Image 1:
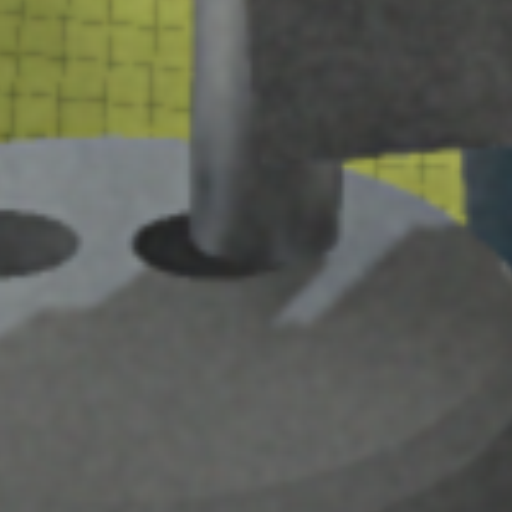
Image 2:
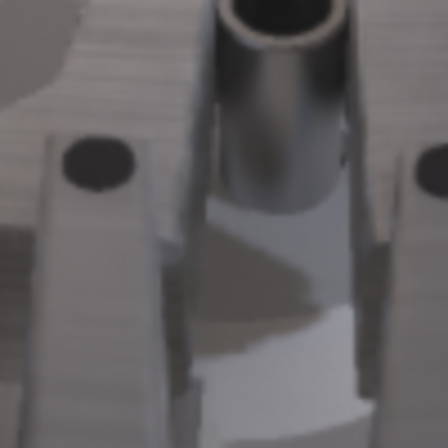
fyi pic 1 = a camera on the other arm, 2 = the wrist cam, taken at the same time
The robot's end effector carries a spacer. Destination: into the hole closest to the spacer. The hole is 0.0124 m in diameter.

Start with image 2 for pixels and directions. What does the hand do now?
Shift the spacer 3.7 mm farther from the camera. Then push it straight in.
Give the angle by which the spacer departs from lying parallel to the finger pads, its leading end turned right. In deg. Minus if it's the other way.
0
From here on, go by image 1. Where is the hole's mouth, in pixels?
(213, 243)
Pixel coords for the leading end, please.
(264, 232)
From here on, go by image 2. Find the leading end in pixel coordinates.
(280, 168)
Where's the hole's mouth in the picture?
(285, 145)
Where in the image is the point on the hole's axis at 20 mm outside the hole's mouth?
(287, 4)
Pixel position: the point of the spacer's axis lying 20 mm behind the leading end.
(281, 26)
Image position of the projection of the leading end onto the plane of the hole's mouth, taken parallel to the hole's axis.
(280, 175)
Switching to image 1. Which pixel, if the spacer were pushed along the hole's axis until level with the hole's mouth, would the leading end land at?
(263, 245)
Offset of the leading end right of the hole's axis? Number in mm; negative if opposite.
3.8
